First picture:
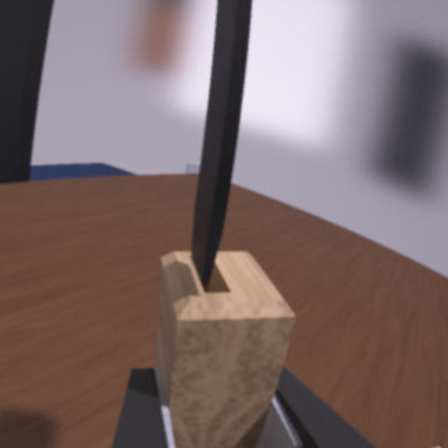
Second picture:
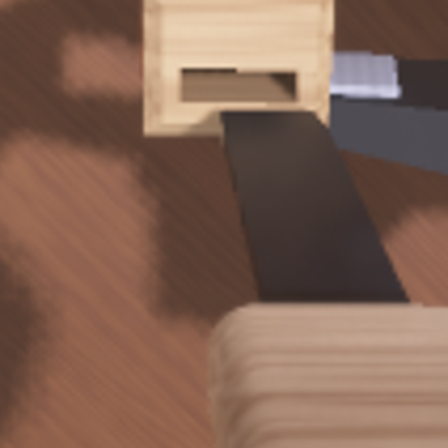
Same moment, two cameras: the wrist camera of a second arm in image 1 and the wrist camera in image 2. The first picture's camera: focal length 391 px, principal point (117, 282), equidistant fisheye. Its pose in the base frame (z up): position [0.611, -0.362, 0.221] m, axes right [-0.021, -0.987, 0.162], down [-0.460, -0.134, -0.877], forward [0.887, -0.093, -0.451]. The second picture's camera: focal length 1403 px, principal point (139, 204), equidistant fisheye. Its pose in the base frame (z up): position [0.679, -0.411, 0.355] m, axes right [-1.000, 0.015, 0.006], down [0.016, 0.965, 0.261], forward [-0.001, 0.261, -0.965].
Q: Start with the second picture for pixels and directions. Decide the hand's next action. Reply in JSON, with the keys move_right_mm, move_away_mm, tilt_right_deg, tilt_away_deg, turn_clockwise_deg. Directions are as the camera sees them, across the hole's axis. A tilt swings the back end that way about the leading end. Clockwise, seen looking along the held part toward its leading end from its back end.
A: {"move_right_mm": -2.4, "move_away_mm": -3.0, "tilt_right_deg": -2, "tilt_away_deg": 4, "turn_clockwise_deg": -1}
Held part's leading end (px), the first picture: (199, 268)
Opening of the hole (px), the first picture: (208, 272)
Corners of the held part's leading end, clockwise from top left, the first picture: (190, 253), (196, 254), (208, 284), (201, 284)
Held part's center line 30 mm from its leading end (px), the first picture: (227, 64)
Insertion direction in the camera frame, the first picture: [0.01, 0.89, 0.46]
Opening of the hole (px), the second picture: (238, 86)
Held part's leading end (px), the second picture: (267, 113)
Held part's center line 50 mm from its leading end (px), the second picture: (331, 295)
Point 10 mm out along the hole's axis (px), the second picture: (245, 118)
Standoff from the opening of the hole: 2 mm
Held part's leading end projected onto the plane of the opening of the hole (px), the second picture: (265, 105)
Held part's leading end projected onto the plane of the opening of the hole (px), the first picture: (197, 281)
